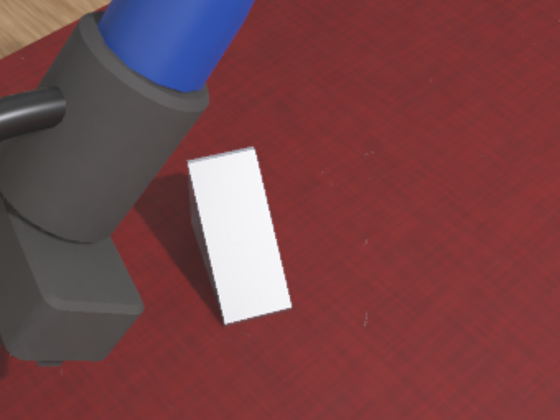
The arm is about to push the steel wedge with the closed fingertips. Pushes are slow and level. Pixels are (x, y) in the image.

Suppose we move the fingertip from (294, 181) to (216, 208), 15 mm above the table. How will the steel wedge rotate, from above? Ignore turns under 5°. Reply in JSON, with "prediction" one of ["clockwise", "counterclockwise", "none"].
{"prediction": "counterclockwise"}
